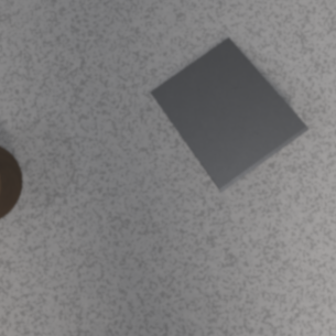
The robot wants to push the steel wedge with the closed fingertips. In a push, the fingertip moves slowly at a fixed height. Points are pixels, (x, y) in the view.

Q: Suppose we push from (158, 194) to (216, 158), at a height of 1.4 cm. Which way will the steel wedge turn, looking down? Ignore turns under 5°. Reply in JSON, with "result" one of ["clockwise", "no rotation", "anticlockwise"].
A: {"result": "anticlockwise"}

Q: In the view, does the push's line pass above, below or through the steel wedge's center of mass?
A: Below it

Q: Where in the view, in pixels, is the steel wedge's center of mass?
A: (233, 122)

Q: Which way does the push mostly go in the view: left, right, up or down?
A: right
